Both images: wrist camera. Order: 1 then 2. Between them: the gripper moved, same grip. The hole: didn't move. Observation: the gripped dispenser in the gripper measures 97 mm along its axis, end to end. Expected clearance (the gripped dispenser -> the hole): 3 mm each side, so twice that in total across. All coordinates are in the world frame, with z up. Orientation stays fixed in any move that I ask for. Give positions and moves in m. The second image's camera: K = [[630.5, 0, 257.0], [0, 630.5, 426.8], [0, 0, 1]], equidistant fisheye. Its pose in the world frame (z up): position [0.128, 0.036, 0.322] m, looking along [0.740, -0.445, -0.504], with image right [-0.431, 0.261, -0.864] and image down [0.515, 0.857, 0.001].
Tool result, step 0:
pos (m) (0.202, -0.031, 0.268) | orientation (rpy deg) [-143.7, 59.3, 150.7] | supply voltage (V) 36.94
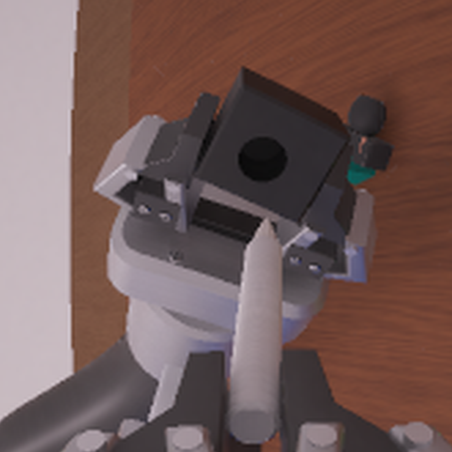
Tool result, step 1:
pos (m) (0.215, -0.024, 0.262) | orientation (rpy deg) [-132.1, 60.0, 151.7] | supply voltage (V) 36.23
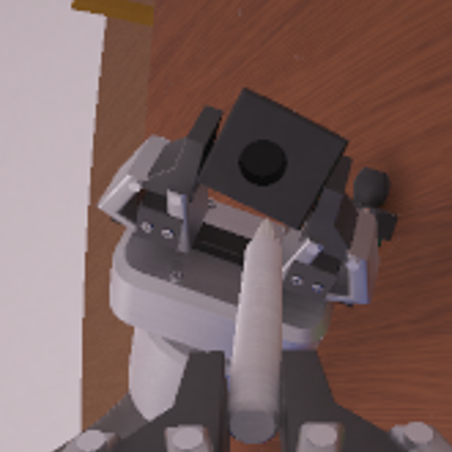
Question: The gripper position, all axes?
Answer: (0.215, -0.024, 0.262)

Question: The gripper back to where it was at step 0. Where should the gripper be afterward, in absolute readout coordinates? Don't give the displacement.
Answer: (0.202, -0.031, 0.268)
